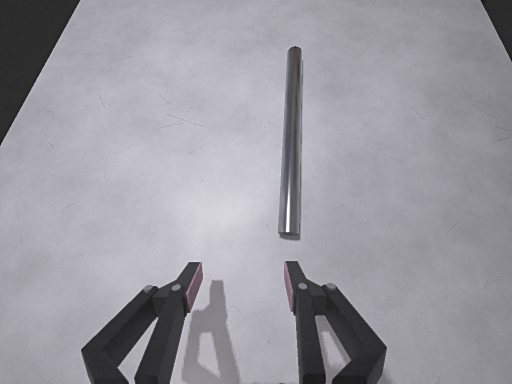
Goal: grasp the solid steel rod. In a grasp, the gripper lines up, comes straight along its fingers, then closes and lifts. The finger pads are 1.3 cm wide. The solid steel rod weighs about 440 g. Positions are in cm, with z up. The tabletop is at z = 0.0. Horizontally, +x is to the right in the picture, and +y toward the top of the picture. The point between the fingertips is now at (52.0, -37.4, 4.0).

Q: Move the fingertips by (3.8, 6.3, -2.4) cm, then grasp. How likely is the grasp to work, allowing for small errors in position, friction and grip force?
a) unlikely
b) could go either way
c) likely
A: a
